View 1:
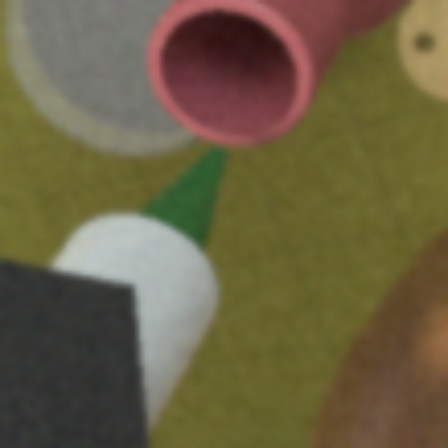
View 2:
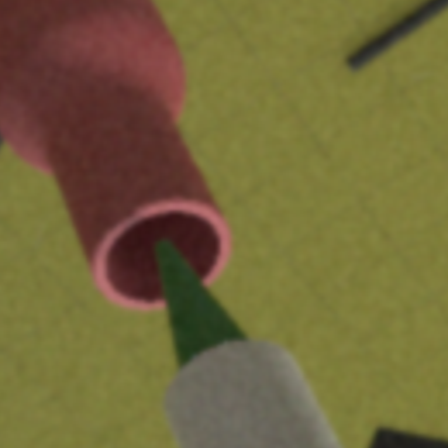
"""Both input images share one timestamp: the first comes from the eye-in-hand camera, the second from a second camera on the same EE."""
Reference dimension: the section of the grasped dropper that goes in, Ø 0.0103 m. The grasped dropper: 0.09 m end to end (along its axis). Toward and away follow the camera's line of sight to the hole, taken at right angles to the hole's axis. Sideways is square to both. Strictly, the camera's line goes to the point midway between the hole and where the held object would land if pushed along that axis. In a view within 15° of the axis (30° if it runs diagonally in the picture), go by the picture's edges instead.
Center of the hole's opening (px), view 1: (228, 73)
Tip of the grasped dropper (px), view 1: (219, 153)
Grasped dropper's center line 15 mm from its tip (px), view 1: (173, 228)
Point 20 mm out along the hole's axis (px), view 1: (167, 167)
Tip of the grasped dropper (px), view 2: (163, 246)
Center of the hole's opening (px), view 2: (163, 257)
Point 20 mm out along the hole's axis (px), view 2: (214, 366)
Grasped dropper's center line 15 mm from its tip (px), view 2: (202, 330)
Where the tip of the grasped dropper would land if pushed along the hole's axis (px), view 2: (151, 219)
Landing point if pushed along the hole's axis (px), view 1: (233, 129)
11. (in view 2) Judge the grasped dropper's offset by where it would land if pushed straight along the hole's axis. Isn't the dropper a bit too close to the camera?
Yes
